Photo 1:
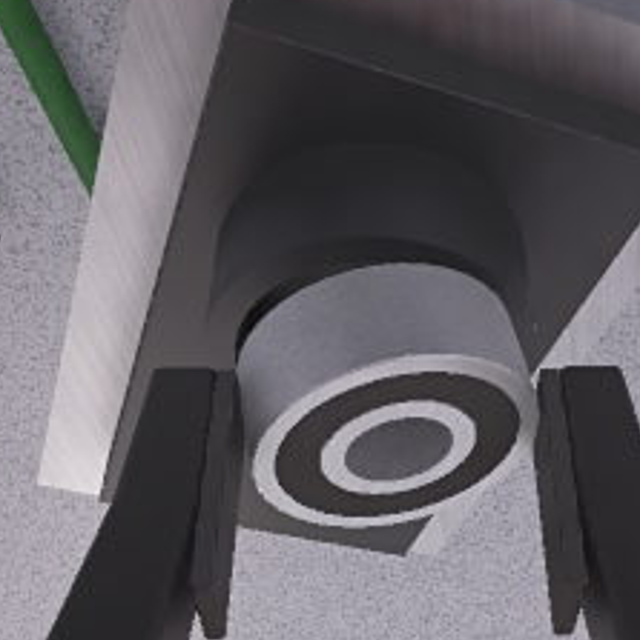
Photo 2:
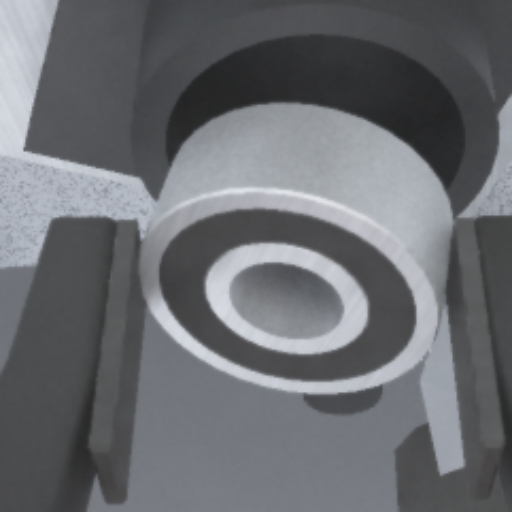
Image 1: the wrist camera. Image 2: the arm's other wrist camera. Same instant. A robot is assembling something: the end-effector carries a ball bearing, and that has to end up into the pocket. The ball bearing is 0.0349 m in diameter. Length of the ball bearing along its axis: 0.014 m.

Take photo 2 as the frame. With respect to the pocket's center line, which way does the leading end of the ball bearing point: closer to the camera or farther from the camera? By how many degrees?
3 degrees farther
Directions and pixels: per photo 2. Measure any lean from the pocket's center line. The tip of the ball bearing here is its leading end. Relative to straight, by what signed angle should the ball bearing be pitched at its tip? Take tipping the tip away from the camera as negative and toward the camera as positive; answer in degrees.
+3°
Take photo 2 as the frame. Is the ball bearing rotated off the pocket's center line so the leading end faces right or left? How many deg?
11 degrees right
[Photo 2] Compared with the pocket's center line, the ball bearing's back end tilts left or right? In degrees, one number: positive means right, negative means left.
-11
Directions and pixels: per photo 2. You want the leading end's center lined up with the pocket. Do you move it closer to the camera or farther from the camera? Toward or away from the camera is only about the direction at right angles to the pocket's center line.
Closer
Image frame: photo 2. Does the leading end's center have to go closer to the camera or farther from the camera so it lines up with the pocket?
Closer
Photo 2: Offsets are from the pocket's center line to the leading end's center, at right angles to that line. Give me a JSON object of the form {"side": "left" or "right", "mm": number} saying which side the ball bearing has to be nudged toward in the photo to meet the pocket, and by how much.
{"side": "right", "mm": 1}
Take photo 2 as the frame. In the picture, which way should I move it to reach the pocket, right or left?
right
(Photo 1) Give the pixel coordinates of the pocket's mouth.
(370, 360)
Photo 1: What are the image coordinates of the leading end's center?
(376, 361)
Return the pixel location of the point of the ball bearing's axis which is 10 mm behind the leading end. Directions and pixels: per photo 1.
(392, 425)
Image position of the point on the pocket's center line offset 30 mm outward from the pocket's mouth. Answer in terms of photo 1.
(369, 555)
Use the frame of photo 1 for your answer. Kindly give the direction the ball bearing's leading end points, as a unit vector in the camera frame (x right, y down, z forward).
[-0.22, -0.79, 0.58]
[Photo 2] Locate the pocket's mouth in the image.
(315, 151)
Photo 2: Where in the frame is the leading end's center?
(308, 215)
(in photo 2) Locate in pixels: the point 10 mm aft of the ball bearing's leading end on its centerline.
(292, 277)
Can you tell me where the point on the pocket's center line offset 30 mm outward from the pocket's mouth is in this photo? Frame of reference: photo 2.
(319, 361)
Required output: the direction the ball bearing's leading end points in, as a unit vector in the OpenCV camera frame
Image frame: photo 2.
[0.18, -0.72, 0.67]
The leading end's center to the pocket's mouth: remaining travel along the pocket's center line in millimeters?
5 mm
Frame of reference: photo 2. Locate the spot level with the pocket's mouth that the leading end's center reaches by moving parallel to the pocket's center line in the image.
(308, 183)
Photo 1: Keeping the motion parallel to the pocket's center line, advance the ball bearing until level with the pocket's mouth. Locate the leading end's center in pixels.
(376, 330)
